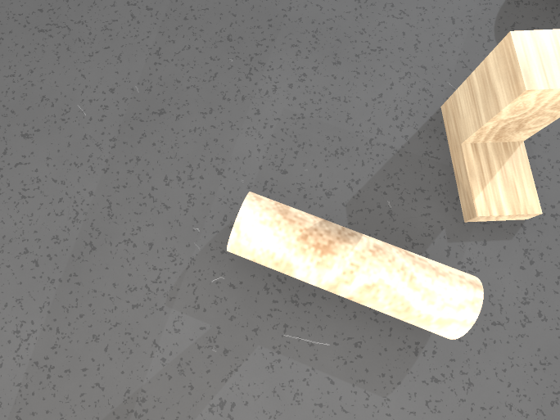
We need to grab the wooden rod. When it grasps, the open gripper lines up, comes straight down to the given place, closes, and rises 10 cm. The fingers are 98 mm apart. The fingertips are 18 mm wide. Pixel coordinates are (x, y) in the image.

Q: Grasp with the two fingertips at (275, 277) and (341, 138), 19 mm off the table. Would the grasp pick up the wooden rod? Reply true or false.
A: true
